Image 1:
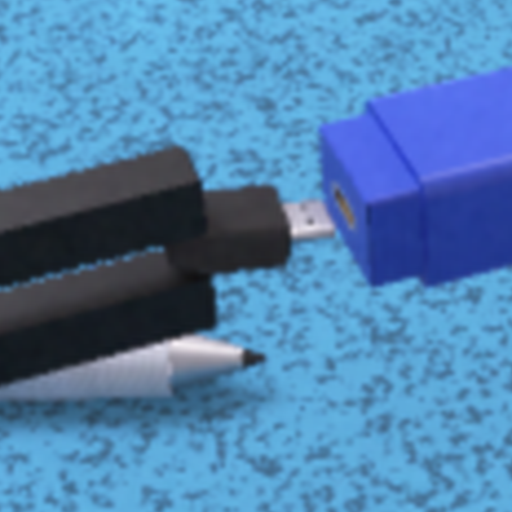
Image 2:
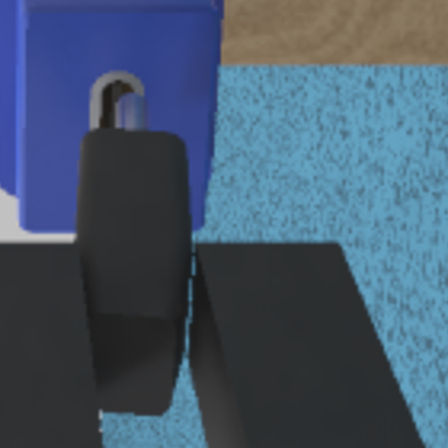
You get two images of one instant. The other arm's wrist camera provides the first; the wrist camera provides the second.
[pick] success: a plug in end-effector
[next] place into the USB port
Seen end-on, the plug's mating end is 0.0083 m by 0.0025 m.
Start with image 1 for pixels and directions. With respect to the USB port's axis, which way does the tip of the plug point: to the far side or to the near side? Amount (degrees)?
far side, 1 degree
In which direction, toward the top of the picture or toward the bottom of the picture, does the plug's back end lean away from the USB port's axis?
up
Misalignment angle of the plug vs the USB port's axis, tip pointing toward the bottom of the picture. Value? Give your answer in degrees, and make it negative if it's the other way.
8
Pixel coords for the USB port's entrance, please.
[344, 206]
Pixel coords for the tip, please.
[328, 219]
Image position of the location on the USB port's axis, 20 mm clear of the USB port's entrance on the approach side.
[212, 239]
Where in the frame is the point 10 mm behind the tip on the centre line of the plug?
[261, 226]
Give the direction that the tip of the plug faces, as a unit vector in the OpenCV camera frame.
[0.96, -0.13, 0.25]
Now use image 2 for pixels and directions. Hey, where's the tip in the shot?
[131, 134]
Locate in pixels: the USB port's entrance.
[116, 125]
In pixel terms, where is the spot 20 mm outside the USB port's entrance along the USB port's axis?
[147, 285]
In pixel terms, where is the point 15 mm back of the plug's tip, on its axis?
[130, 265]
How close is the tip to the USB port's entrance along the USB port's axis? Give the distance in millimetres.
3 mm
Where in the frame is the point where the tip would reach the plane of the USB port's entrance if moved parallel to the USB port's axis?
[127, 114]
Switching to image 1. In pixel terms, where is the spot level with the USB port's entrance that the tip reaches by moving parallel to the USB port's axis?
[346, 214]
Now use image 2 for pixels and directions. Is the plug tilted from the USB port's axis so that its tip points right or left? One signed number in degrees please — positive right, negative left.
7
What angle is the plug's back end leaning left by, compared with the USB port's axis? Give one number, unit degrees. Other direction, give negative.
7
